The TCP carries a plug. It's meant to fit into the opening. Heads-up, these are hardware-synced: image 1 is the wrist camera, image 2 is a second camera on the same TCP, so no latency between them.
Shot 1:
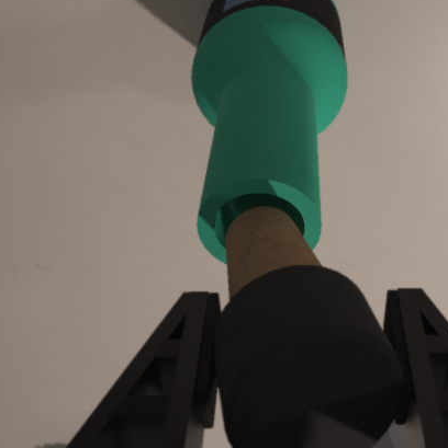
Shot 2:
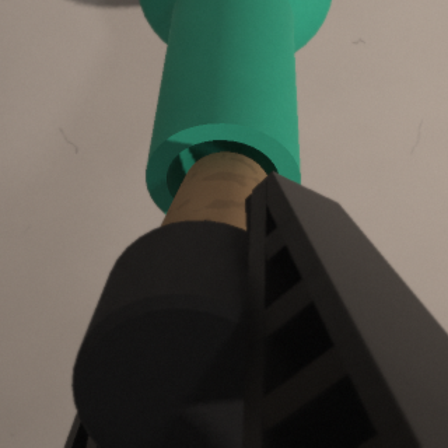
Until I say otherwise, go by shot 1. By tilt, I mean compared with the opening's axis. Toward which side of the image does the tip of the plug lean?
Left
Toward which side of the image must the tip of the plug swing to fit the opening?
Right
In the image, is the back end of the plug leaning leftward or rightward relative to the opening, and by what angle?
Rightward, 11°
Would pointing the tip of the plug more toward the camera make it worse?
No
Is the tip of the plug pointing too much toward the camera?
No
